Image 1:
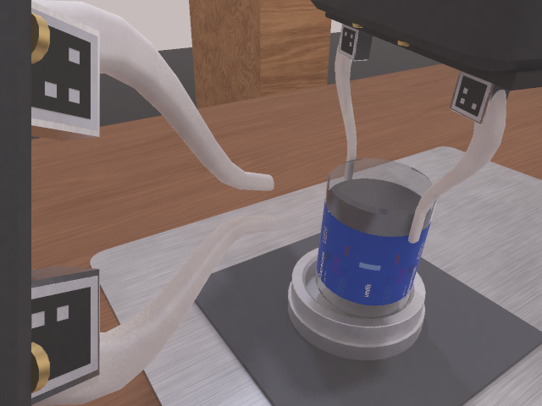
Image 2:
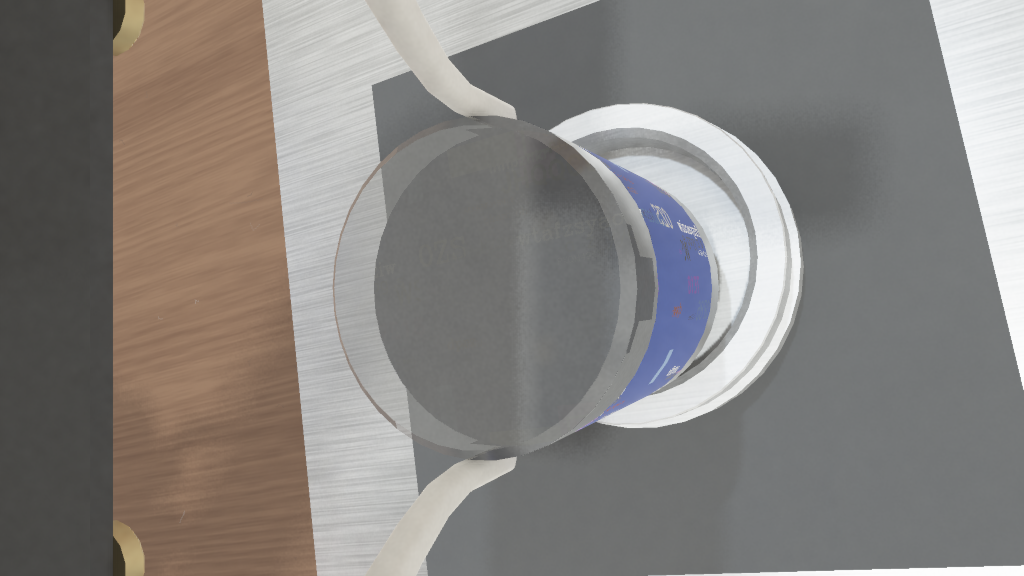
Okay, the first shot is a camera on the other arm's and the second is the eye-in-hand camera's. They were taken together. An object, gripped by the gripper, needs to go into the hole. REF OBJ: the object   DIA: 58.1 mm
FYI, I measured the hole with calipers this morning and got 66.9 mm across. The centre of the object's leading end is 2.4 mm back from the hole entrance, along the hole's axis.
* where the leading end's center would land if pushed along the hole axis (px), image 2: [607, 288]
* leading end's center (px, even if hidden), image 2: [604, 288]
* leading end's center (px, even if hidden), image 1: [361, 283]
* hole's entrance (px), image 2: [615, 261]
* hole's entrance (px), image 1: [357, 279]
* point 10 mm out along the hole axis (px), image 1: [358, 267]
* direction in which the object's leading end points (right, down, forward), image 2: [0.43, 0.00, 0.90]
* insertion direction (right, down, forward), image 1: [-0.01, 0.88, 0.48]
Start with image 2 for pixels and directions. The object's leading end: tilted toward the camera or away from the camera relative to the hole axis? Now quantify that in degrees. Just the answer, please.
away, 1.4°
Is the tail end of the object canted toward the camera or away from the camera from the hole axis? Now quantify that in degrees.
toward, 1.4°
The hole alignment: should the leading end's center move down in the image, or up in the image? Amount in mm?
up, 7.3 mm
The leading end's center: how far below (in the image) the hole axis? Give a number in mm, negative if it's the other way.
+7.3
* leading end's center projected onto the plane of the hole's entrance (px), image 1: [360, 286]
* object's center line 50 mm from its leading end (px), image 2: [523, 288]
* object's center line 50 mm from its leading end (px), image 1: [374, 218]
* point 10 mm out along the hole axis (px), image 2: [602, 257]
